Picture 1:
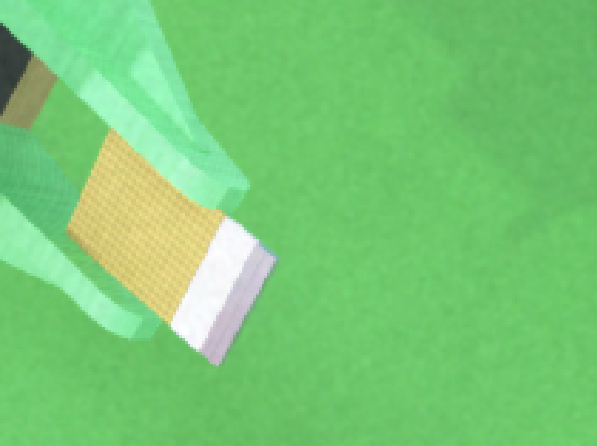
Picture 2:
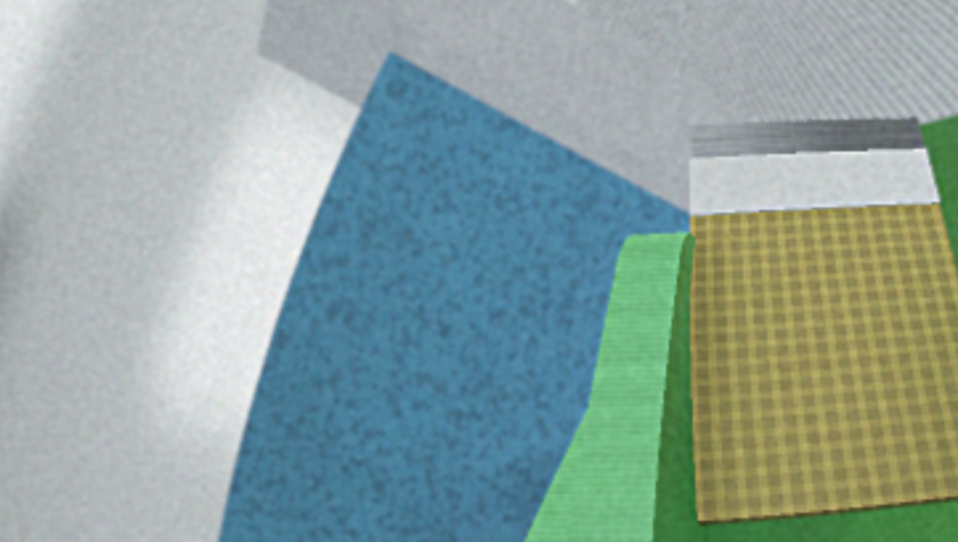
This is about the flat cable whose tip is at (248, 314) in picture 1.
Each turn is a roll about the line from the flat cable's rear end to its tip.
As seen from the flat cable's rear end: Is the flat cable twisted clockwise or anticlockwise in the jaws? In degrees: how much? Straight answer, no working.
4 degrees clockwise
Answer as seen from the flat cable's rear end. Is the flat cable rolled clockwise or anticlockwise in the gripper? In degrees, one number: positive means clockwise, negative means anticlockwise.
4
